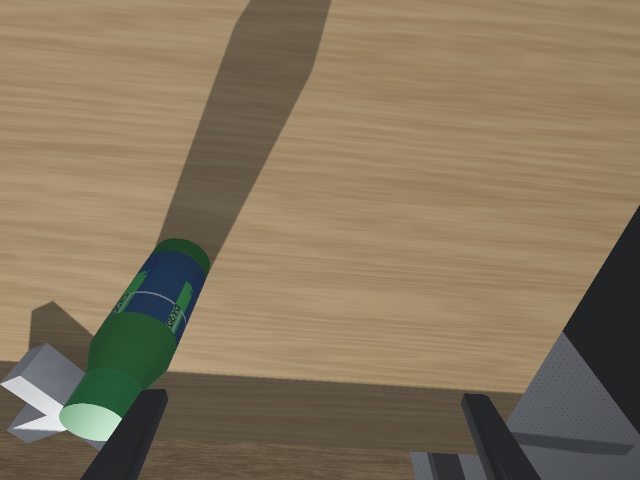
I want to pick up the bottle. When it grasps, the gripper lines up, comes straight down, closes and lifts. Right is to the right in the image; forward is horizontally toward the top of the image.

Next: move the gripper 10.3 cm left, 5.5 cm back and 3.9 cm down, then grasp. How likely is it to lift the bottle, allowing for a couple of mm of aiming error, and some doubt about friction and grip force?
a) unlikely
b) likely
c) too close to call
a
